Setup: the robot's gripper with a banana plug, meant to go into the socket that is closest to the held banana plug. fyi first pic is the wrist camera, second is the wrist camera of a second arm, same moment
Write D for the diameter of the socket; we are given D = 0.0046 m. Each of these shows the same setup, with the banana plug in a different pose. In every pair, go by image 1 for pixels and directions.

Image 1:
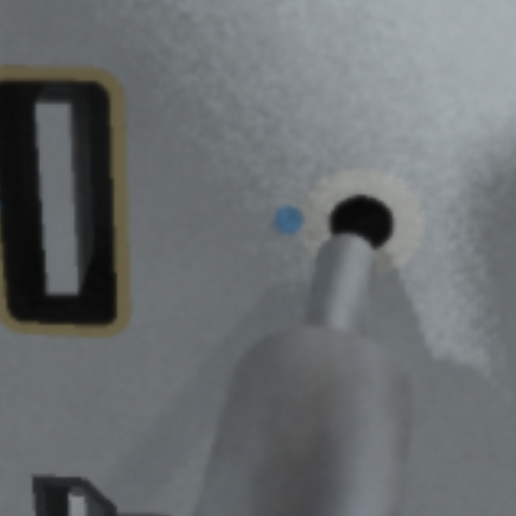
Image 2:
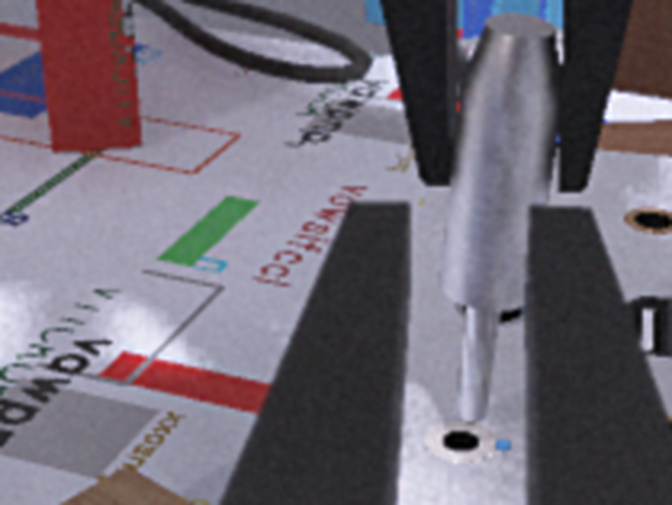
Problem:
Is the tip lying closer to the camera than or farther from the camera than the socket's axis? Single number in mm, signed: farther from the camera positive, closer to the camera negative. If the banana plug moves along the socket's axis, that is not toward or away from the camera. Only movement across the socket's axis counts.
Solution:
+0.7
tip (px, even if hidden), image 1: [347, 255]
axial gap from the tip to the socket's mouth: 3.4 mm

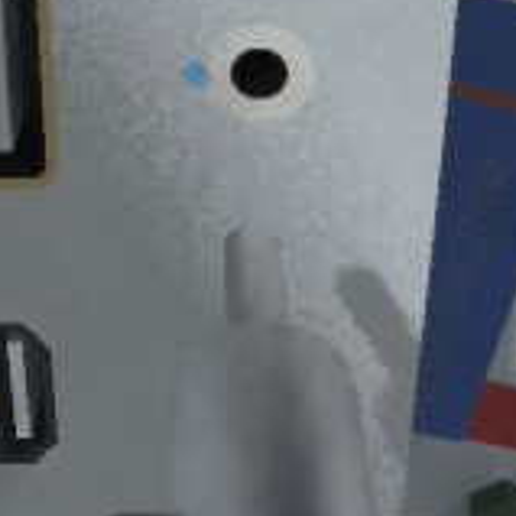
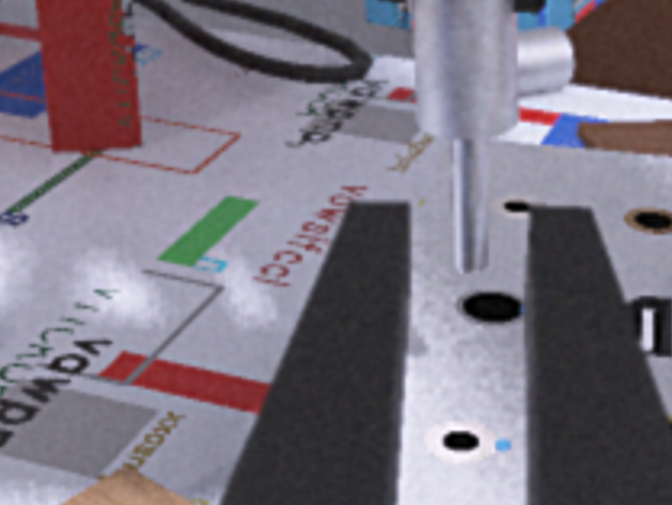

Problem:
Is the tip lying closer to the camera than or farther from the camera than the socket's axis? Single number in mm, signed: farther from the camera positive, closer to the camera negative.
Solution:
+3.1
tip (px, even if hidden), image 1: [251, 244]
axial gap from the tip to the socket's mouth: 22.1 mm

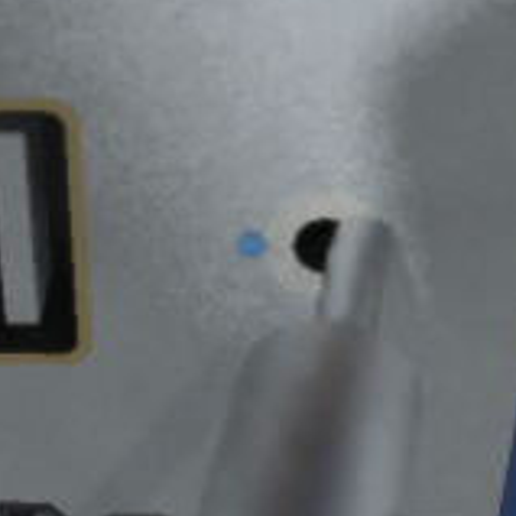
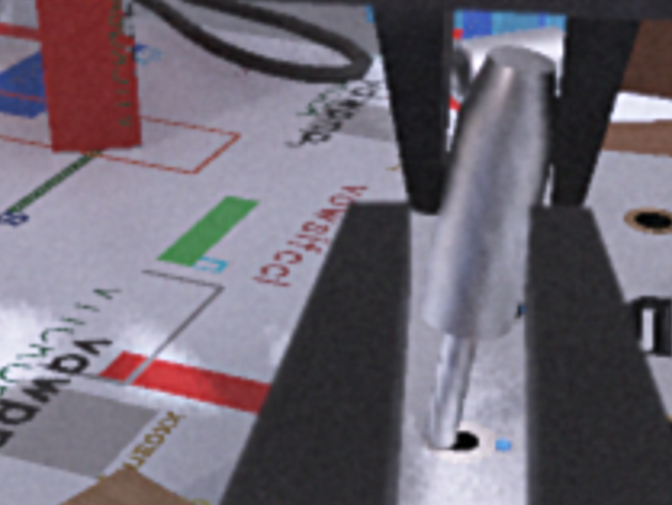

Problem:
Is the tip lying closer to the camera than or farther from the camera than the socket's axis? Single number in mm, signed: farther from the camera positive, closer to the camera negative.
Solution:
-1.2
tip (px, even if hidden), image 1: [363, 235]
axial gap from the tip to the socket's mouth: 0.7 mm
